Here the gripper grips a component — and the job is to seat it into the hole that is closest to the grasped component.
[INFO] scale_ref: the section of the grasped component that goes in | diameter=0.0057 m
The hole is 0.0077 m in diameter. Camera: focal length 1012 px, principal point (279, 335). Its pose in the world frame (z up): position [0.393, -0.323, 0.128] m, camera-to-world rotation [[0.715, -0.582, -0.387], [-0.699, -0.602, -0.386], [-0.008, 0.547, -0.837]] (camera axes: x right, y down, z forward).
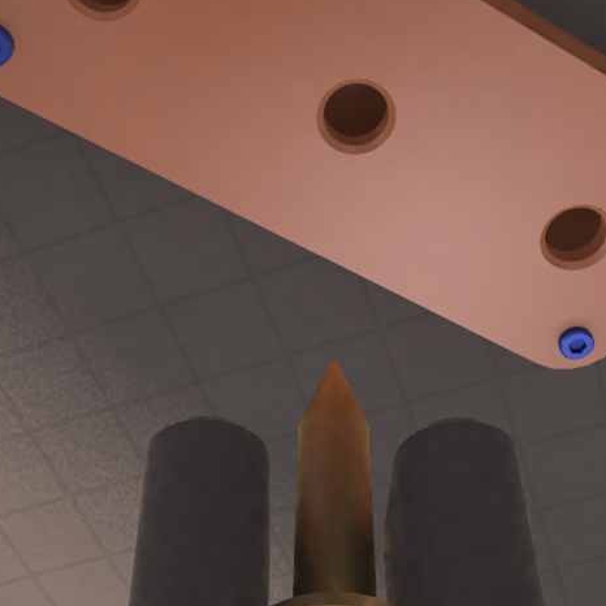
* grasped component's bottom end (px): (333, 365)
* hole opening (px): (356, 117)
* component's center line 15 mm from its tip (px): (333, 488)
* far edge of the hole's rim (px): (359, 148)
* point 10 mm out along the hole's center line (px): (361, 151)
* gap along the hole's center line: 41.0 mm
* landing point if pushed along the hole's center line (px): (321, 172)
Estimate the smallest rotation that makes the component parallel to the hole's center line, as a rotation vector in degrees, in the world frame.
[-1, 4, 0]
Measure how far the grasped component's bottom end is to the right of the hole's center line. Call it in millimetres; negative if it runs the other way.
-4.8
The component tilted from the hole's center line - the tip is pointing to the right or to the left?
right
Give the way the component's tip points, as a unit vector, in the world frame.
[0.06, 0.02, -1.00]
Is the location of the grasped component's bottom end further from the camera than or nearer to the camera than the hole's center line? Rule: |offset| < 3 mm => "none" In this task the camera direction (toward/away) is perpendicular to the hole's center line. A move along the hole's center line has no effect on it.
further
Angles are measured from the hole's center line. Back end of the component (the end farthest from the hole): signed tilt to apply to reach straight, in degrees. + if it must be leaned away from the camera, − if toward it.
-3°
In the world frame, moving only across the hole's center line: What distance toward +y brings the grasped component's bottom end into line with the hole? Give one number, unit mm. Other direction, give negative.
2.2
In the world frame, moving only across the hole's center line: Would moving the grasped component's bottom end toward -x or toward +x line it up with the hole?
+x
